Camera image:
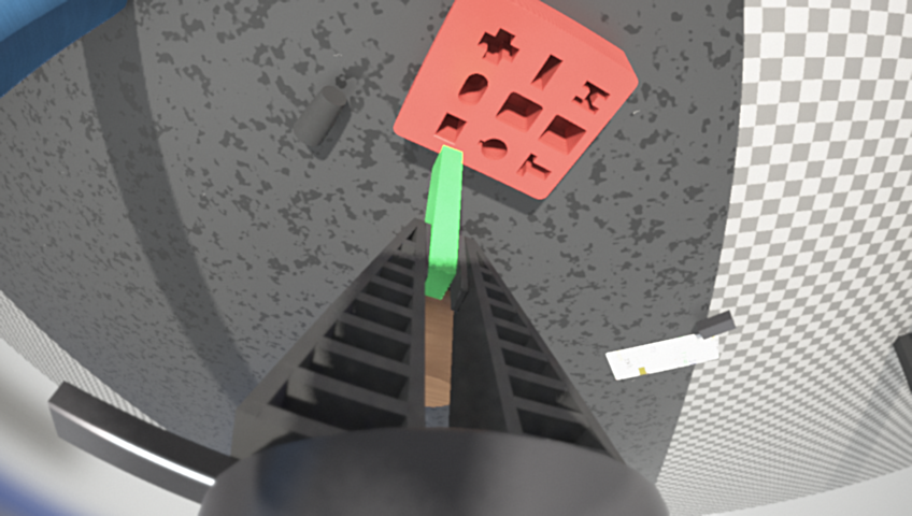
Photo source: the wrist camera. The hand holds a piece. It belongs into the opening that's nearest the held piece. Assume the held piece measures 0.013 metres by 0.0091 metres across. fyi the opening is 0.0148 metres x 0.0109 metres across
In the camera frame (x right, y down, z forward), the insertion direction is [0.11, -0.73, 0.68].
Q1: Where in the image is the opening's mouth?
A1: (450, 128)

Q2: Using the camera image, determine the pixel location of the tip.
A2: (447, 160)

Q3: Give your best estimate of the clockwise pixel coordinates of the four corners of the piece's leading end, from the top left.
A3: (443, 144), (462, 152), (451, 174), (432, 167)

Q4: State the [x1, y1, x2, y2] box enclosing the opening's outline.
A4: [434, 112, 467, 144]

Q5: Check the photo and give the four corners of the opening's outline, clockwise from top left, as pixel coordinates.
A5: (446, 112), (467, 122), (454, 144), (434, 135)

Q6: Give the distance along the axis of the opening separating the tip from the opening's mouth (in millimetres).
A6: 28.9 mm

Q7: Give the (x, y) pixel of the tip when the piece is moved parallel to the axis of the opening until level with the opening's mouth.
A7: (454, 127)

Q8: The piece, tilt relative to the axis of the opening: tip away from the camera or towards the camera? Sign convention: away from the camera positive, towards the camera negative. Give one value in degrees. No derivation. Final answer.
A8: 5

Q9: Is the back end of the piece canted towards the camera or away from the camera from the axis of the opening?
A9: Towards

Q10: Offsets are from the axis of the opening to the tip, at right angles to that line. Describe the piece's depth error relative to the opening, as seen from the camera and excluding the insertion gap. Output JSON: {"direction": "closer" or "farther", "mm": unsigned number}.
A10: {"direction": "closer", "mm": 1.6}

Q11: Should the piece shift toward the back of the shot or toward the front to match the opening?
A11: Toward the back

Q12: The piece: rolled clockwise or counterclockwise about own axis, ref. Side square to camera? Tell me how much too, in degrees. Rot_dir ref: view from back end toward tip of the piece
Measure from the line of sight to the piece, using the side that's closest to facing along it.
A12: Clockwise, 17 deg

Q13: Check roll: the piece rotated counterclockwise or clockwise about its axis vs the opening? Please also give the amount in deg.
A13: Counterclockwise, 4 deg

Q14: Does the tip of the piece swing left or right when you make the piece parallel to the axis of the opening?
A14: Right
